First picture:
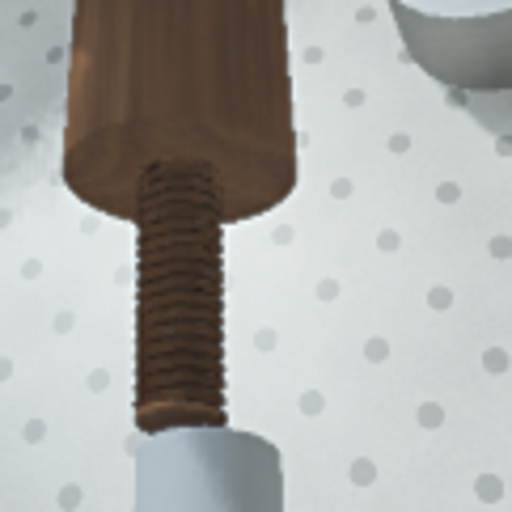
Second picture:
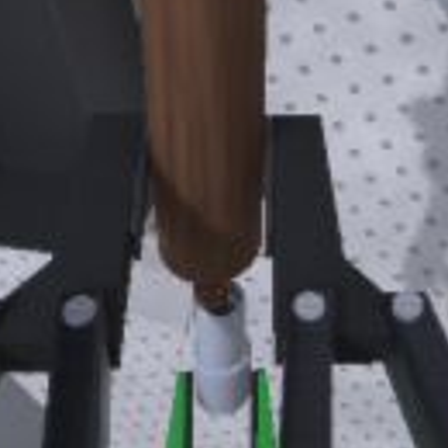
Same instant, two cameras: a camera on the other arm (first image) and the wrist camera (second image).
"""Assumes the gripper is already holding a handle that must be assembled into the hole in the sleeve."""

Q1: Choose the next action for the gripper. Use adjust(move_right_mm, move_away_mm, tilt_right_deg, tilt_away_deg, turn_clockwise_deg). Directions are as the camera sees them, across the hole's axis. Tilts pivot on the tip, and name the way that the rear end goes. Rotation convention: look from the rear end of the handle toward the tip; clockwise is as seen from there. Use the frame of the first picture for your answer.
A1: adjust(2.2, 0.1, 0, 0, 0)
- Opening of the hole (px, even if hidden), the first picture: (208, 450)
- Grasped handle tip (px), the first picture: (180, 425)
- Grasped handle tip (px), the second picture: (211, 295)
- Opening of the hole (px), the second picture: (221, 298)
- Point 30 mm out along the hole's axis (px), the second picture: (220, 219)
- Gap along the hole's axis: 2 mm
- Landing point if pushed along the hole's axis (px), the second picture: (211, 299)
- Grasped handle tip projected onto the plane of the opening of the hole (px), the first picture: (180, 449)
